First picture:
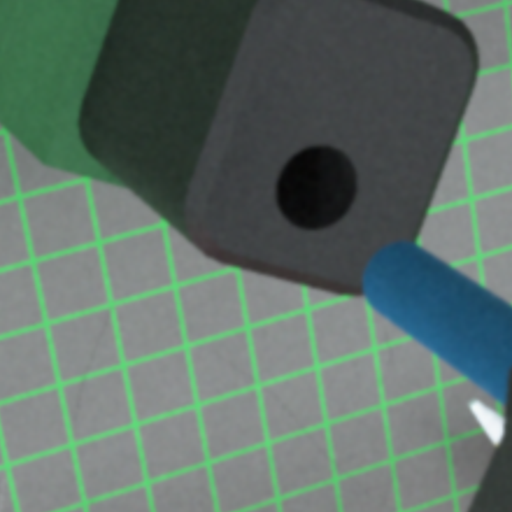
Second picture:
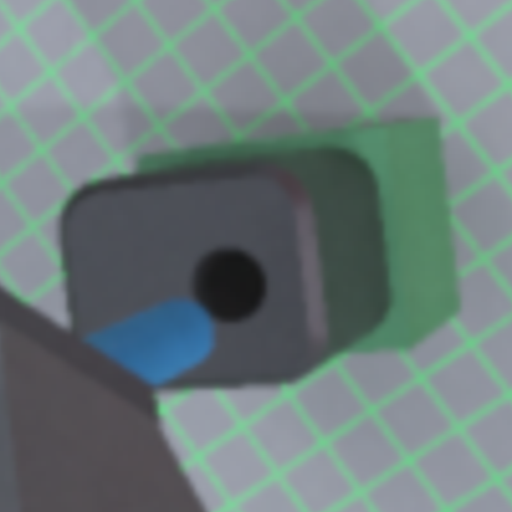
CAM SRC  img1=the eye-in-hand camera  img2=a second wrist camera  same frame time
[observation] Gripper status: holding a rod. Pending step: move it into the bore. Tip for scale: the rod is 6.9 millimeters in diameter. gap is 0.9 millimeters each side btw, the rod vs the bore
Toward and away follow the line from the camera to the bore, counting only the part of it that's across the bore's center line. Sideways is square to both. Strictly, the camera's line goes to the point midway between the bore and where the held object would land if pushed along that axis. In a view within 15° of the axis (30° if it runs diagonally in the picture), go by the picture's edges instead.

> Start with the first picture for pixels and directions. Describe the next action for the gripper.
Move the rod 2.7 mm right and 1.0 mm up in the image. Then push it straight in.
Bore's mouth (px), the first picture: [316, 187]
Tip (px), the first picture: [398, 279]
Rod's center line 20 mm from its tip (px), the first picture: [501, 349]
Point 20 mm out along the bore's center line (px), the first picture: [401, 246]
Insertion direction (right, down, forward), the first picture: [-0.45, -0.27, 0.85]
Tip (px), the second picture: [180, 332]
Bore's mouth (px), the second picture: [228, 285]
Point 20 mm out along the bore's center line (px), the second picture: [175, 307]
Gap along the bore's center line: 25.2 mm
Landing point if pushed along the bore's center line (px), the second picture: [247, 301]
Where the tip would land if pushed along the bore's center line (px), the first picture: [291, 200]
